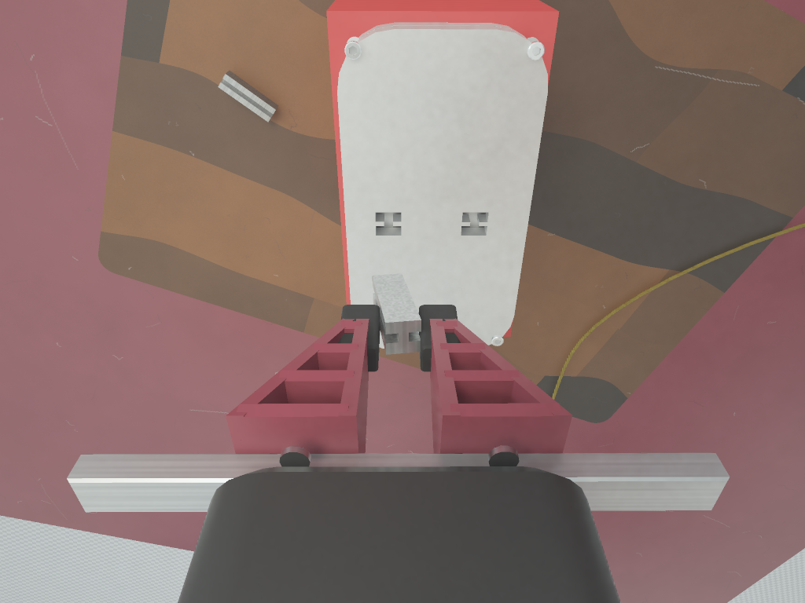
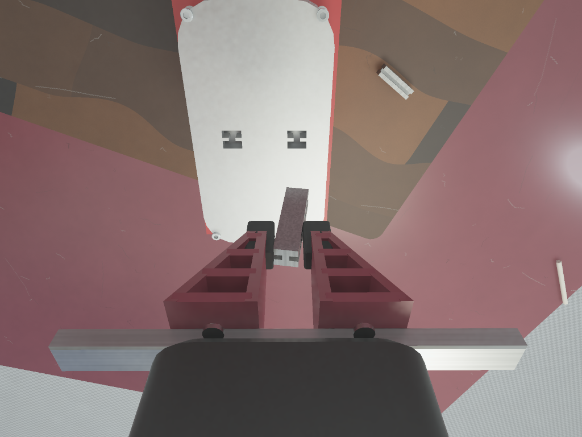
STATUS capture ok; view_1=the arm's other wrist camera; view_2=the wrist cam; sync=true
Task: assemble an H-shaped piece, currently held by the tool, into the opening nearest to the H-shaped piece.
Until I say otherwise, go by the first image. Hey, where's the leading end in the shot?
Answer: (387, 288)

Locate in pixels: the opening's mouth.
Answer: (388, 224)

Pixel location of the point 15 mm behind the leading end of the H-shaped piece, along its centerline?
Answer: (394, 310)

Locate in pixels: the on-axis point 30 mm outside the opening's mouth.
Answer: (386, 268)

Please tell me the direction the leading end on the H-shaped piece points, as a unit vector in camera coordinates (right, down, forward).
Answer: [-0.15, -0.40, 0.90]

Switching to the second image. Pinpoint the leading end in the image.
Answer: (297, 196)

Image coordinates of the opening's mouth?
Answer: (296, 139)

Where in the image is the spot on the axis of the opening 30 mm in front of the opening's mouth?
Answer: (298, 169)

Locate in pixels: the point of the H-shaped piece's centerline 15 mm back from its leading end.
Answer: (292, 224)

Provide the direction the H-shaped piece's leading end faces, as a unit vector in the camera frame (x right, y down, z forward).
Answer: [0.14, -0.71, 0.69]

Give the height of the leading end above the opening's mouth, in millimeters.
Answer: 45 mm

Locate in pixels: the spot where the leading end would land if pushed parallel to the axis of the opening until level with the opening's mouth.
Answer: (295, 145)

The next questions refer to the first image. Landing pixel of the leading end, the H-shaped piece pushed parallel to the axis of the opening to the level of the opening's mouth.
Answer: (389, 216)

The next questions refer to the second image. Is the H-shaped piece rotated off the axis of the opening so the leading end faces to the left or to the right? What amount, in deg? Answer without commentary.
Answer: right, 9 degrees

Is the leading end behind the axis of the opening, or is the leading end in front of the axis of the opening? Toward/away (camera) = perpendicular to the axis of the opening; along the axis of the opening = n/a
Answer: behind

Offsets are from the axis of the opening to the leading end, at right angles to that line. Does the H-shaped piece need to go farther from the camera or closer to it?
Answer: Closer to the camera, by 3 mm.

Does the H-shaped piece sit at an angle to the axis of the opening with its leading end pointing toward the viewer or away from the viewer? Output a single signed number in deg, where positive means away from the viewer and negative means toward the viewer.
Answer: -11

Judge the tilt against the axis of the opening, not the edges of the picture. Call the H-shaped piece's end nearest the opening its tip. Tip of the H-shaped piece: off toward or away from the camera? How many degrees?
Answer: Toward, 11°

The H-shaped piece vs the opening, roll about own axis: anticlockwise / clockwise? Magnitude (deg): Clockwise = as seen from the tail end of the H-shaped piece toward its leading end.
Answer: 0 degrees
